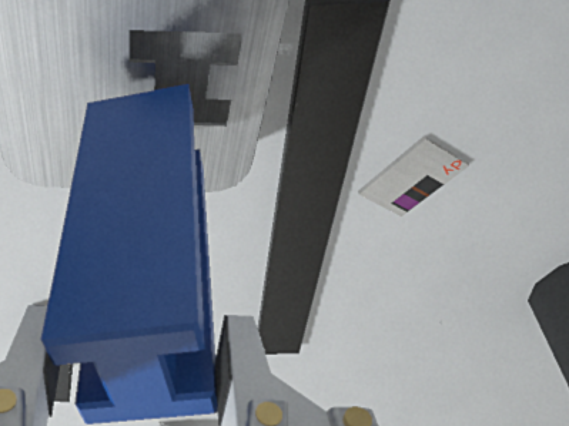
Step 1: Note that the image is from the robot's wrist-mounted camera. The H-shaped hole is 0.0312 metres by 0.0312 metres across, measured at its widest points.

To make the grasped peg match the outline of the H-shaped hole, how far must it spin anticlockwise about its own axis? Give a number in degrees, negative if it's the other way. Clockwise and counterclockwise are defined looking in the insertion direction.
-14
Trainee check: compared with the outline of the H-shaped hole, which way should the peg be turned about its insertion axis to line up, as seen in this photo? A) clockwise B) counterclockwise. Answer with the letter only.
A
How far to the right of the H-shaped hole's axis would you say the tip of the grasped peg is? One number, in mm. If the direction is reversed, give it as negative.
-10
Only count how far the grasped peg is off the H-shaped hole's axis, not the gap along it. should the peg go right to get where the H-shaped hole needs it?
yes
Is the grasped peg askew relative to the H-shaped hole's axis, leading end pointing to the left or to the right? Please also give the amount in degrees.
Right, 1°
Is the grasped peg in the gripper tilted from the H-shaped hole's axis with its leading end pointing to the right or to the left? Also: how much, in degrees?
Right, 1°
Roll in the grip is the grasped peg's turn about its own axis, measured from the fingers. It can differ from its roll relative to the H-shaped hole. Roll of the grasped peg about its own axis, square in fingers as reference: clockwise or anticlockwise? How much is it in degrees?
Anticlockwise, 14°
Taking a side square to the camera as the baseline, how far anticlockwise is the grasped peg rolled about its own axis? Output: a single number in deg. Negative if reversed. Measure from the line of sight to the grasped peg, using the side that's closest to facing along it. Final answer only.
14
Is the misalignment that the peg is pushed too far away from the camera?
Yes
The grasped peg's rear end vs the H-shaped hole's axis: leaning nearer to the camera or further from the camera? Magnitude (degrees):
Nearer, 6°
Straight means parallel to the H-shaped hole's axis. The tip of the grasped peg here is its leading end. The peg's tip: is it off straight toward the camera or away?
Away, by 6°.
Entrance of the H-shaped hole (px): (181, 81)
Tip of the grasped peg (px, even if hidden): (147, 135)
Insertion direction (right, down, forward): [0.02, -0.78, 0.63]
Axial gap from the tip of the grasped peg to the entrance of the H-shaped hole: 11 mm
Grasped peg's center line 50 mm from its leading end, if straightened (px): (146, 264)
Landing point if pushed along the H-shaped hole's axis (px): (148, 113)
